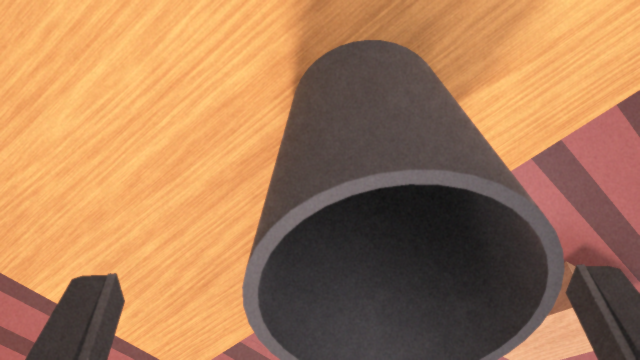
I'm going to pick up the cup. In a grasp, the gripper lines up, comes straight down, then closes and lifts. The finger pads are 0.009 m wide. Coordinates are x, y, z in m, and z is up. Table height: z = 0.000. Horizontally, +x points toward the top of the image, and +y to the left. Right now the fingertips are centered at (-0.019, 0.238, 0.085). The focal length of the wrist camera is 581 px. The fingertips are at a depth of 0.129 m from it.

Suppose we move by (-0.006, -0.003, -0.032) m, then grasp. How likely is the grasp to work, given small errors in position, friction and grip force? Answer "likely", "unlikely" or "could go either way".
likely

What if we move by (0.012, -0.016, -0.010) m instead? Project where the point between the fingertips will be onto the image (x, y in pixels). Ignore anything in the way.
(417, 211)

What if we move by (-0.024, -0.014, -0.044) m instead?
(380, 229)

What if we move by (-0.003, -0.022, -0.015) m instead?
(433, 244)

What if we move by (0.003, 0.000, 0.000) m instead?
(348, 274)

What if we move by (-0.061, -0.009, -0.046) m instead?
(358, 303)

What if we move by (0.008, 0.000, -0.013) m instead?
(345, 214)

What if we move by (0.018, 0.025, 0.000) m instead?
(226, 223)

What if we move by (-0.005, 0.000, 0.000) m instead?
(347, 296)
